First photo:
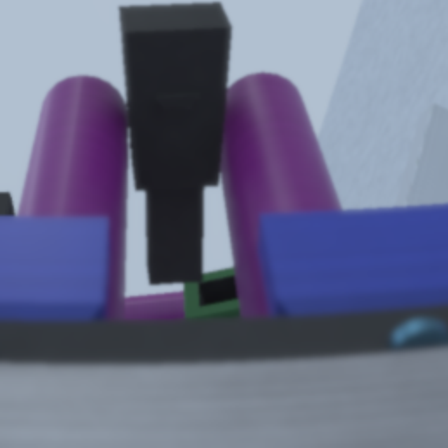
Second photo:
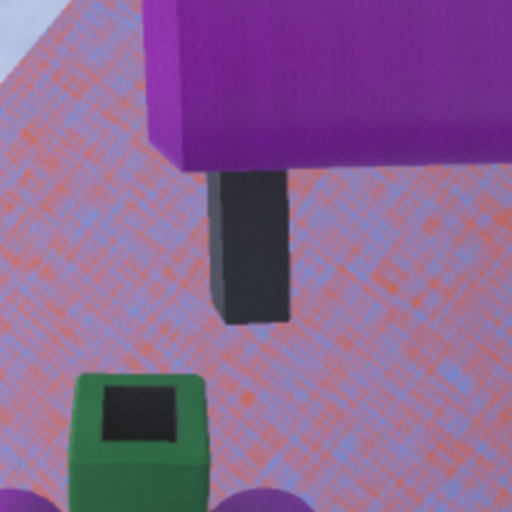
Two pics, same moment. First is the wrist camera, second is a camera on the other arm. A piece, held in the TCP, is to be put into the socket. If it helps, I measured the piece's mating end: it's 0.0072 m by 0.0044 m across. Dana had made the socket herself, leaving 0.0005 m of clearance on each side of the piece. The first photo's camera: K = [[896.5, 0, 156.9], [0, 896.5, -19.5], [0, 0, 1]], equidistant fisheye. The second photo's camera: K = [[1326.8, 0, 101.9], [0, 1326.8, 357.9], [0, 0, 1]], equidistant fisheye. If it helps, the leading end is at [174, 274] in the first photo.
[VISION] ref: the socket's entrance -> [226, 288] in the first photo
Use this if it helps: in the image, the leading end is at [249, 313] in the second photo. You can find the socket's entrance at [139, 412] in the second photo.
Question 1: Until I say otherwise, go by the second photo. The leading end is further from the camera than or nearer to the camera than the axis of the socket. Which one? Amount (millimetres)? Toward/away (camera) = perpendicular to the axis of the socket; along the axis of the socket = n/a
Nearer, 5 mm
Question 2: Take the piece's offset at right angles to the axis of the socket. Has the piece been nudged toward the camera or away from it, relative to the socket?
Toward it
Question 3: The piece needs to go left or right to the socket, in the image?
Left
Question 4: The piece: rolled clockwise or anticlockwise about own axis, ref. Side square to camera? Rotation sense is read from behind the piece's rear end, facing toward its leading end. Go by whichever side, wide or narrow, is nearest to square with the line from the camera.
Anticlockwise
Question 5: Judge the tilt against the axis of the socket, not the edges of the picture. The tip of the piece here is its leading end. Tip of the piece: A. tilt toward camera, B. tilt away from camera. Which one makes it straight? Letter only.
B
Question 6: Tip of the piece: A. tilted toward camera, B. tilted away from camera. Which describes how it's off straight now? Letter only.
A
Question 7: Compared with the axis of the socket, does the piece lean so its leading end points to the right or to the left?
Right
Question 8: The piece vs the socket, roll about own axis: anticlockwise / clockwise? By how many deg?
Anticlockwise, 4.8°
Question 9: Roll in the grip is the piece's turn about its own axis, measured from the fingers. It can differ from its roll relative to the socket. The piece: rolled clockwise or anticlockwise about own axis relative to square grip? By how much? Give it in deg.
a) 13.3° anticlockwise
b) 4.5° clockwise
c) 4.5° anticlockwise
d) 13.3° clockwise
c
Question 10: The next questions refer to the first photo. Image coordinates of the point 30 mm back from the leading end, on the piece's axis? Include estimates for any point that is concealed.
[173, 75]
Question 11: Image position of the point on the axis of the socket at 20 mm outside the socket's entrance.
[196, 183]
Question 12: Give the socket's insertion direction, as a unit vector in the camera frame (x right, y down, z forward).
[0.25, 0.90, 0.36]
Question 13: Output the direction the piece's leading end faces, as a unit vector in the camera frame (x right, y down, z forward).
[0.01, 0.95, 0.32]
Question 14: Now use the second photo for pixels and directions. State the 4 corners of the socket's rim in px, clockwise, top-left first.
[105, 385], [175, 386], [176, 441], [102, 440]
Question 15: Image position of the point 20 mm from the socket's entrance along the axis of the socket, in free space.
[141, 158]
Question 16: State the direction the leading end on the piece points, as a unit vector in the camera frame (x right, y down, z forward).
[0.05, 0.97, 0.24]
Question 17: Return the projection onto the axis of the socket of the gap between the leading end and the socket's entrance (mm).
11 mm
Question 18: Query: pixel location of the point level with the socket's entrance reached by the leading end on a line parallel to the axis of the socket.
[242, 452]
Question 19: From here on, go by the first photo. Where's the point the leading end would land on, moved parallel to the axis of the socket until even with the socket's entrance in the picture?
[192, 330]
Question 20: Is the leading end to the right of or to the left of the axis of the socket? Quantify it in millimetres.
Left, 6 mm
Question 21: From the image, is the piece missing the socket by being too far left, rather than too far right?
Yes
